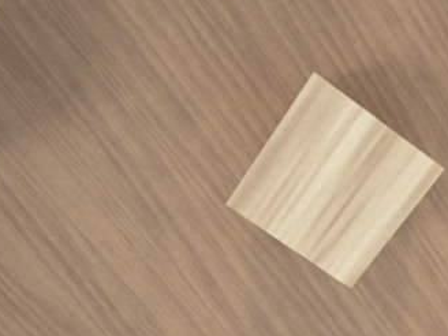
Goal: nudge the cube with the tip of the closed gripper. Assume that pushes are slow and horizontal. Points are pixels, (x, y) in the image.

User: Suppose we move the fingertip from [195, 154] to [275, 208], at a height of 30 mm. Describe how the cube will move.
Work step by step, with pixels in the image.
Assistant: In the image, it goes mostly right.
The center of mass is at [334, 174].
The push's line passes below the center of mass.
Pushing right, below the center of mass, turns it counterclockwise.
Answer: It slides, and turns counterclockwise by about 30° (seen from above).
